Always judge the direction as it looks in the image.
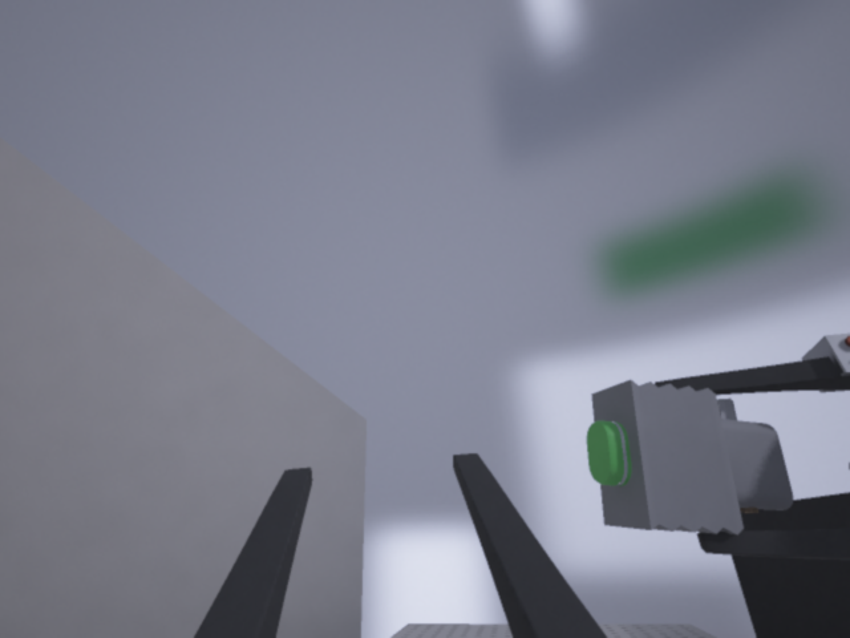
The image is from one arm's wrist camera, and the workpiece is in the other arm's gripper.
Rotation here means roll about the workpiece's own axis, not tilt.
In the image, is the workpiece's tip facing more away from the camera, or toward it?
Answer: Toward

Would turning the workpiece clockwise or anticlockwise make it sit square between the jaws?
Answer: Anticlockwise

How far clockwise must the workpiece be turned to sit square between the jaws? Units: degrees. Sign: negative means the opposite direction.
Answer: -12
